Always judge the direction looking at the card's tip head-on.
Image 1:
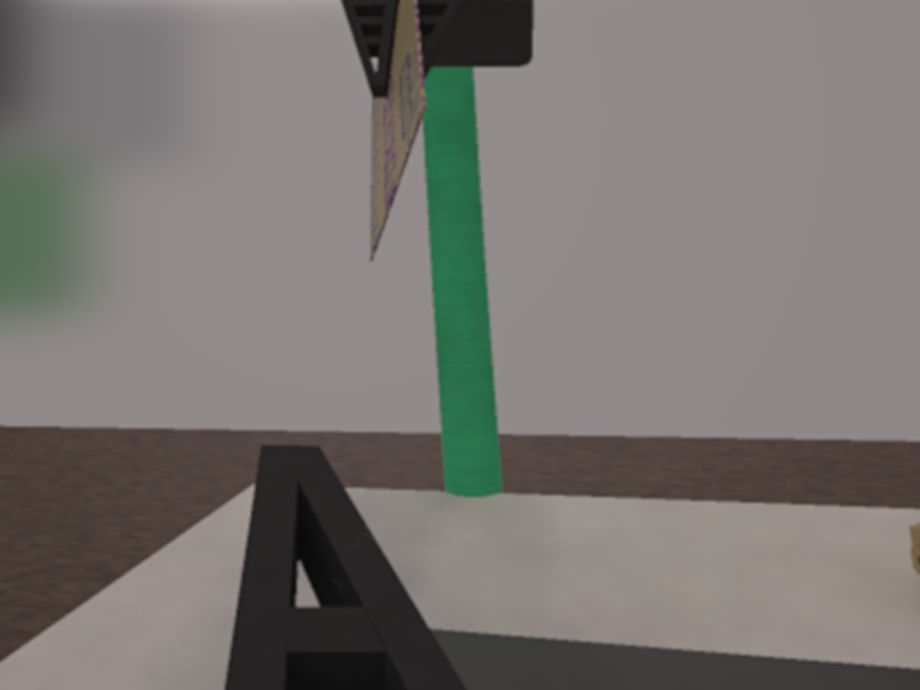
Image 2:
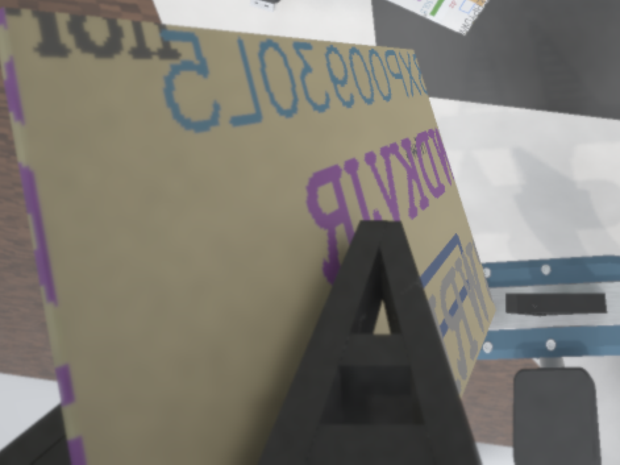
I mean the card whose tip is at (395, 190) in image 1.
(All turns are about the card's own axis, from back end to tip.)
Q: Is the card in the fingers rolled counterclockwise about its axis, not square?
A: No
